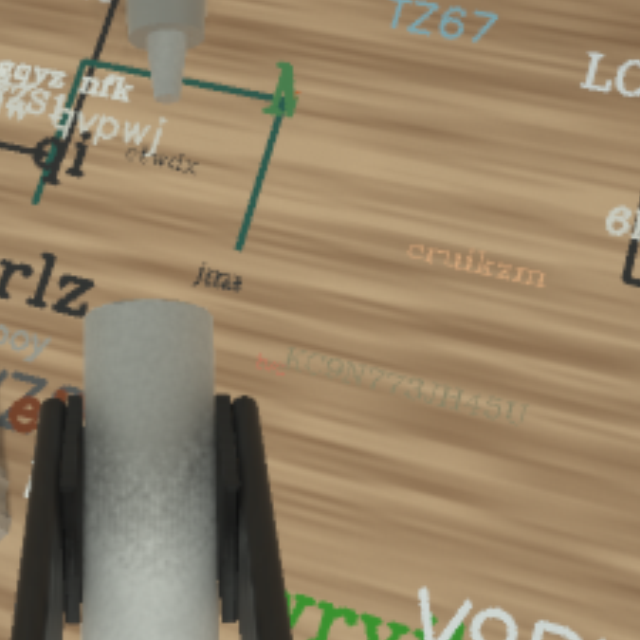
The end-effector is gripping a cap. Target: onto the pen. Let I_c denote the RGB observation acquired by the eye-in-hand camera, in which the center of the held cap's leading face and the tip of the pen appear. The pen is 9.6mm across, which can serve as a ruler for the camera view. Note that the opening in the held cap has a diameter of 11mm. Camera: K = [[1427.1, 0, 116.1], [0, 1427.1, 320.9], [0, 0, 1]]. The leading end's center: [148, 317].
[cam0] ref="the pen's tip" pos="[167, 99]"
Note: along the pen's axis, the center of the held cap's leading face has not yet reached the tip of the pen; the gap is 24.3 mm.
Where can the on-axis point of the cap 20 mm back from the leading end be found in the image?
[149, 497]
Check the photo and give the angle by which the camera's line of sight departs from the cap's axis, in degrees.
73.5
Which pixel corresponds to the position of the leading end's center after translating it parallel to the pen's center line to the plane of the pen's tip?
[146, 107]
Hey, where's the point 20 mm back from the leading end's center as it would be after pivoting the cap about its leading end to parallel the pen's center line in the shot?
[151, 499]
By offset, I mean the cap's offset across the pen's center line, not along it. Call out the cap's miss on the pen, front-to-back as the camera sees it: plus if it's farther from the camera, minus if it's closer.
+2.6 mm
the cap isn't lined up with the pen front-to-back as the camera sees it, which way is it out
back, away from the camera
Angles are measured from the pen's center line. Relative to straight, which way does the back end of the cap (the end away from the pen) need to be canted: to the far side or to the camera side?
Far side
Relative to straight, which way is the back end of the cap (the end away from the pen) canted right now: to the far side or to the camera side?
Camera side
